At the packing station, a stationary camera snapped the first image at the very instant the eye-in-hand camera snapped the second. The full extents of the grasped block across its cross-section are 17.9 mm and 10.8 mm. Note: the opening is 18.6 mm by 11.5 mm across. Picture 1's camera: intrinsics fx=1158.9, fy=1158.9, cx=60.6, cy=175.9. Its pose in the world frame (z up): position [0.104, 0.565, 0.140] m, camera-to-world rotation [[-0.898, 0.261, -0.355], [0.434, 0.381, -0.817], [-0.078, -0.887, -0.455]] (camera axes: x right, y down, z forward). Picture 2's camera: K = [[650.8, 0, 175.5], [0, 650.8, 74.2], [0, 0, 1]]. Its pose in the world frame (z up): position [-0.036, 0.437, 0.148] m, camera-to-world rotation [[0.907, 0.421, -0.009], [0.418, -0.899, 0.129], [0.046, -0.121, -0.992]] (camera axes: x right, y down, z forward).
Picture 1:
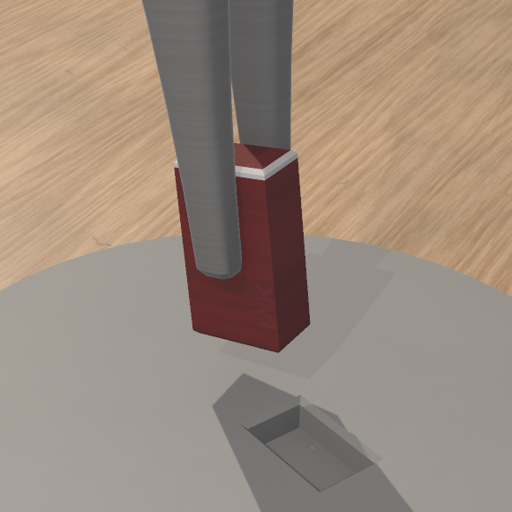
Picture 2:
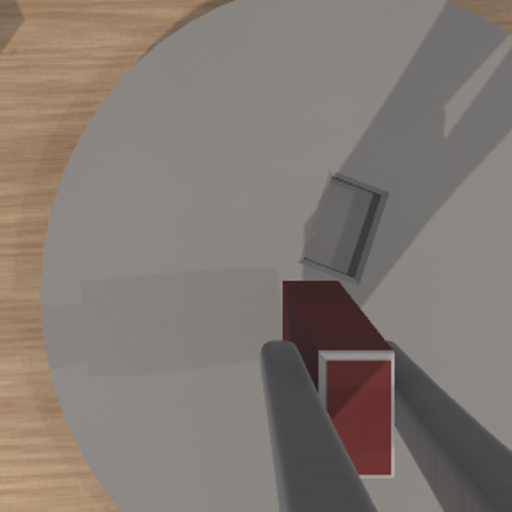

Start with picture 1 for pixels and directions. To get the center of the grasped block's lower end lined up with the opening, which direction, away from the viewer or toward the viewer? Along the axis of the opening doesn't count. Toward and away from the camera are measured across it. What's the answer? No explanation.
toward
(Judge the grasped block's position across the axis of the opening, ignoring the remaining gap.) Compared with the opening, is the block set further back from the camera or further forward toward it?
Further back
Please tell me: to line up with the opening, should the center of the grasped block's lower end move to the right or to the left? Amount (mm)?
right, 10.1 mm
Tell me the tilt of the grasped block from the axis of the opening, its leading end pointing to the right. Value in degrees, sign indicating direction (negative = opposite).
+5
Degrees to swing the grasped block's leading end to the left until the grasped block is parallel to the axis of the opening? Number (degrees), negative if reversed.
+5
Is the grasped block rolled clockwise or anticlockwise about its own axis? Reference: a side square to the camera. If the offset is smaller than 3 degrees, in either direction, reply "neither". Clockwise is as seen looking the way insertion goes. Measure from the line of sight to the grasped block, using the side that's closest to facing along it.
clockwise
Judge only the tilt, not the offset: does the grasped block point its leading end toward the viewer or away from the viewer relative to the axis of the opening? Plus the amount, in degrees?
toward, 6 degrees
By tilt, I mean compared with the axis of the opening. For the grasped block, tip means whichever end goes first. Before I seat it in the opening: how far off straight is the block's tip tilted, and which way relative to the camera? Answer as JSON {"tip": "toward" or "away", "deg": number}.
{"tip": "toward", "deg": 6}
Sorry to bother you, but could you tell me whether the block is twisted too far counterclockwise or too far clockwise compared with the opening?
Counterclockwise
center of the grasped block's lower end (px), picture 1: (251, 330)
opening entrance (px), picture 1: (309, 440)
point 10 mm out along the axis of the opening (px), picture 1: (310, 393)
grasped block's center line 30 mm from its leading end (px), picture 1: (236, 176)
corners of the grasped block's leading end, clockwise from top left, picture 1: (199, 332), (226, 310), (304, 328), (278, 352)
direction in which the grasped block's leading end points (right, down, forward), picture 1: [0.14, 0.93, 0.35]
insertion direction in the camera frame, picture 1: [0.08, 0.89, 0.46]
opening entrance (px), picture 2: (344, 227)
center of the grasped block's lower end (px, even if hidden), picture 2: (309, 325)
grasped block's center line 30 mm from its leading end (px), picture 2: (351, 403)
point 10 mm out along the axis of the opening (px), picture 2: (359, 232)
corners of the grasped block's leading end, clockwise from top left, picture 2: (285, 283), (333, 283), (333, 367), (285, 367)
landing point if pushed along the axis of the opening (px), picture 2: (297, 313)
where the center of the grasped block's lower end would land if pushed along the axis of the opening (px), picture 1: (251, 374)
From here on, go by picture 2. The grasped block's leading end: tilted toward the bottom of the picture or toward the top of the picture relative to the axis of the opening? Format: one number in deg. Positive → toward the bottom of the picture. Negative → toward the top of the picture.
-7
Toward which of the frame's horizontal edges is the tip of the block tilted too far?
Toward the top edge
